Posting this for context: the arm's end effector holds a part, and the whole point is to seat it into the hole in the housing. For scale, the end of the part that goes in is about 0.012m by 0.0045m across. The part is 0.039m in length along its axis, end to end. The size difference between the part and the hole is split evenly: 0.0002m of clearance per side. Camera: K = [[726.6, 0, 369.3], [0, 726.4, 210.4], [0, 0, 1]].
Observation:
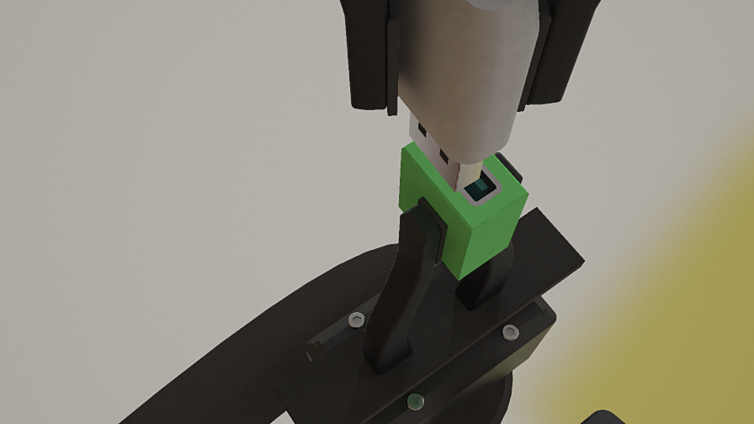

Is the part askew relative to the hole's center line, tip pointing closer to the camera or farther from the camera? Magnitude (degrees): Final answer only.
1 degree closer
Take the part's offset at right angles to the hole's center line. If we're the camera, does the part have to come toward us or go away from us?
away from us
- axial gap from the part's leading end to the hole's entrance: 18.5 mm
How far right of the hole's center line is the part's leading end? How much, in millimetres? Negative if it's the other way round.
-3.7
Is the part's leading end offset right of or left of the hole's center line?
left
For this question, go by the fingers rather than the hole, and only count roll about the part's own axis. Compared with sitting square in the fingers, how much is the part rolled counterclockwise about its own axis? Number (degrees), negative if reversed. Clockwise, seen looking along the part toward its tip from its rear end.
31
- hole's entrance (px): [464, 169]
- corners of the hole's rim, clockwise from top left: [432, 151], [453, 138], [497, 187], [475, 202]
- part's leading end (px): [443, 156]
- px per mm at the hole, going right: 5.8
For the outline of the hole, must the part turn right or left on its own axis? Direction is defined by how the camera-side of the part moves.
right
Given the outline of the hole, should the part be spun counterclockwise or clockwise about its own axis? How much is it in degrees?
2 degrees counterclockwise
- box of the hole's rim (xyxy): [432, 138, 497, 202]
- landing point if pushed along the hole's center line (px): [435, 210]
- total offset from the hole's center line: 9.7 mm
